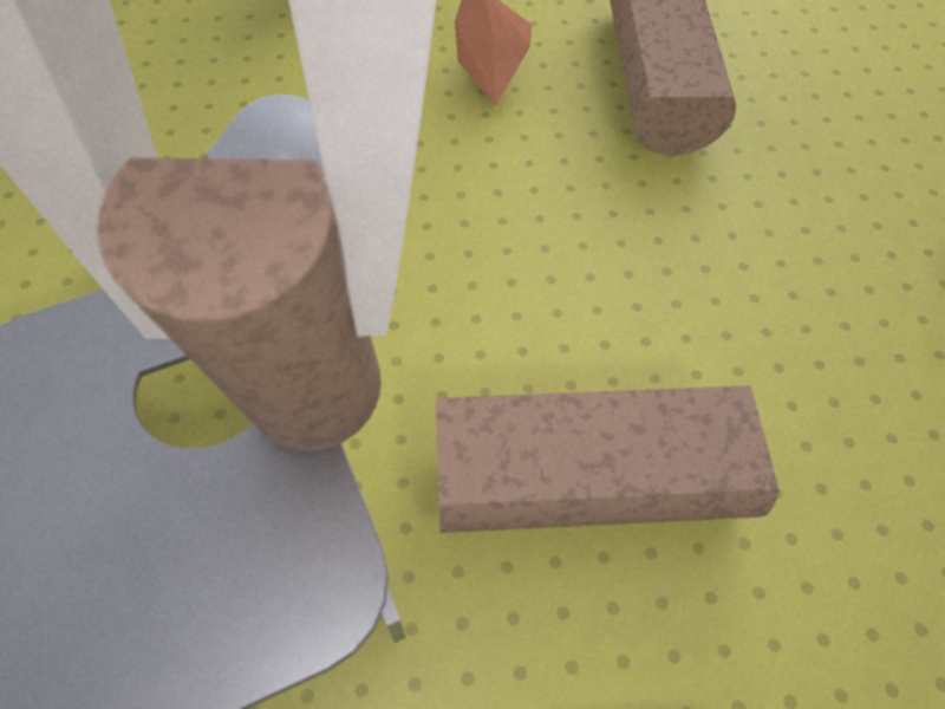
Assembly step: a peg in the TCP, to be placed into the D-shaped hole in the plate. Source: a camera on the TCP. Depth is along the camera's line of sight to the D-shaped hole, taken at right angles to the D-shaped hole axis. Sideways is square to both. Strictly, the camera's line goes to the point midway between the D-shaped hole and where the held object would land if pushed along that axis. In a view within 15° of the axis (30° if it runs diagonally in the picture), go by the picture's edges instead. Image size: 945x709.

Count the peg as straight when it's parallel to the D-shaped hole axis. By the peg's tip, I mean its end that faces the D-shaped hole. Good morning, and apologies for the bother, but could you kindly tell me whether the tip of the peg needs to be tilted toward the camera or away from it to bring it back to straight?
Toward
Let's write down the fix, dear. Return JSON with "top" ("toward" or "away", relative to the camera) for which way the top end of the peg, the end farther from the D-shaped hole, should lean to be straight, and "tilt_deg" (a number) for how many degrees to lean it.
{"top": "away", "tilt_deg": 8}
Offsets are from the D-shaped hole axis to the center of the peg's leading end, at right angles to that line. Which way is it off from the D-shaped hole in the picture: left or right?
Right
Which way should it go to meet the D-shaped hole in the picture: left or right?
Left
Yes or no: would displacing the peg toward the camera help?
No
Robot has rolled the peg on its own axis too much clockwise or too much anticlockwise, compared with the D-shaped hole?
clockwise
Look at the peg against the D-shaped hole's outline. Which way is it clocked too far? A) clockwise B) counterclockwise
A
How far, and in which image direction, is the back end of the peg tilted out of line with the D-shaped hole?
5° to the left
